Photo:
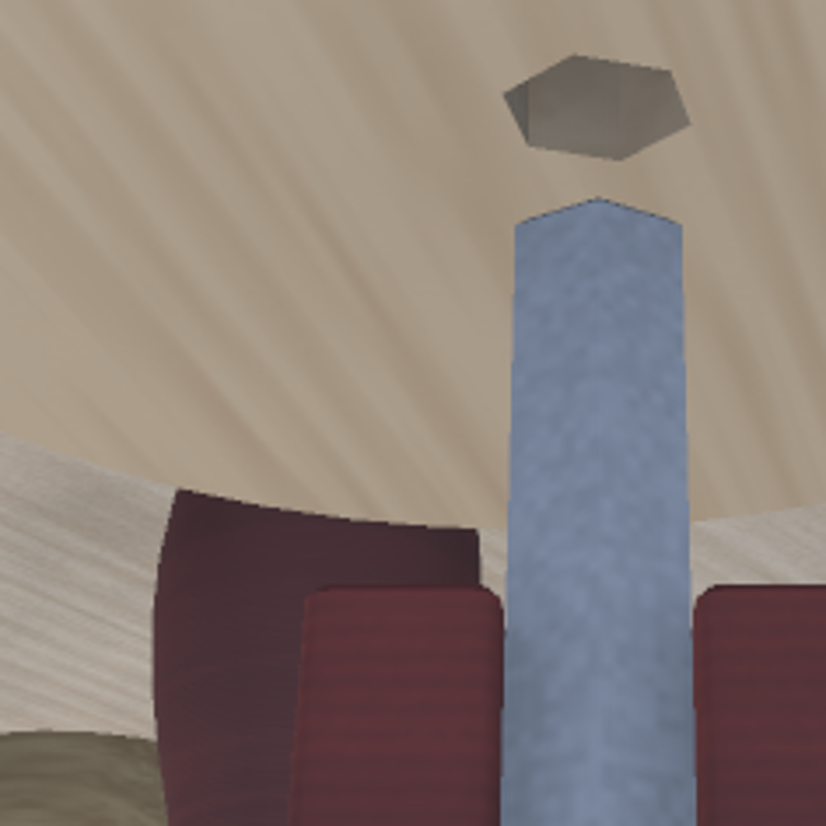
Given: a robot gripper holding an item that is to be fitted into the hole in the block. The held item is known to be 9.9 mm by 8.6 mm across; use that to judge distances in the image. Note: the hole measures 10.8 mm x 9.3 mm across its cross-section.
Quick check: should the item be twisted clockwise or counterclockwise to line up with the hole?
counterclockwise
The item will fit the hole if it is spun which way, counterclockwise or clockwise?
counterclockwise
